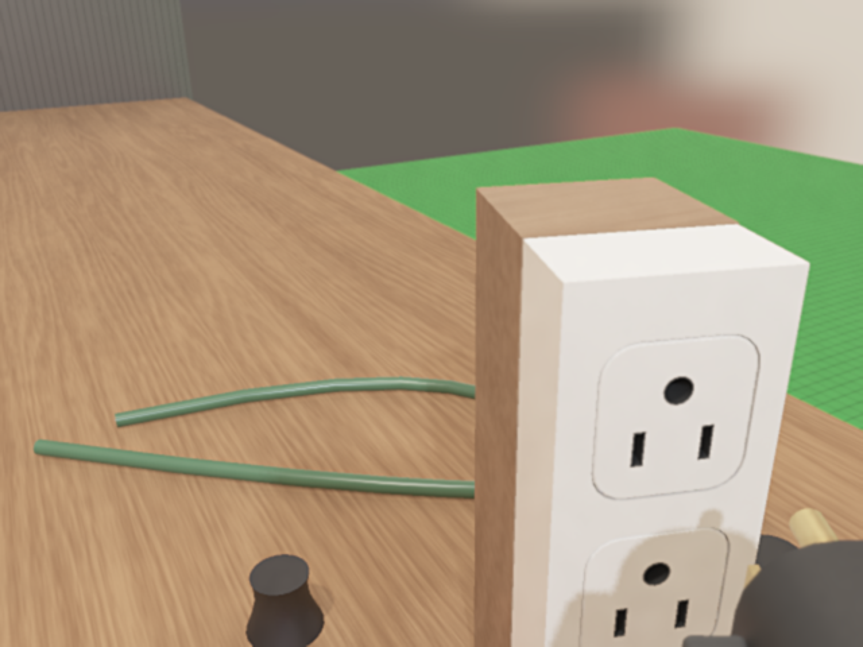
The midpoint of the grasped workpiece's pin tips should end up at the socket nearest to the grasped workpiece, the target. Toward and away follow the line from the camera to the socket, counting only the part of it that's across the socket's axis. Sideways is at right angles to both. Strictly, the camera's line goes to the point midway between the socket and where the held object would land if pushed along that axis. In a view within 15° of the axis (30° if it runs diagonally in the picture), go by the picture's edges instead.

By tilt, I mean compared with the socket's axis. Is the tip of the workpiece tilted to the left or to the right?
The tip is tilted to the right.

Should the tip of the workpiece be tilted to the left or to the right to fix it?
The tip should be tilted to the left.

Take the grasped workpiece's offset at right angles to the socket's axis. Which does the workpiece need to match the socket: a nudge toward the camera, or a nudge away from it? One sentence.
It needs a nudge toward the camera.

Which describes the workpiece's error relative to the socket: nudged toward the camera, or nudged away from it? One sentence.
It's nudged away from the camera.

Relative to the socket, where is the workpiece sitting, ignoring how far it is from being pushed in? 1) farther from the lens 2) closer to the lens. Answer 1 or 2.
1
